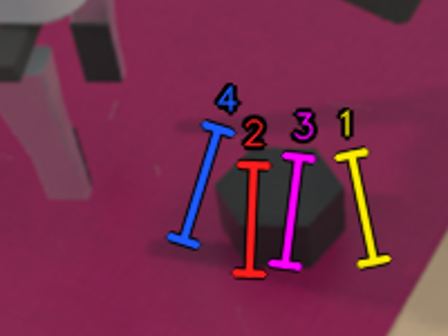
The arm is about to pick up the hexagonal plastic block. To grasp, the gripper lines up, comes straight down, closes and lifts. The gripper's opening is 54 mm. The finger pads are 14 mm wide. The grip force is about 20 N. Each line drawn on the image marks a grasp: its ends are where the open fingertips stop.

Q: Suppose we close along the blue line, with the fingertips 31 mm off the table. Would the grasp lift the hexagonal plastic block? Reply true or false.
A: false
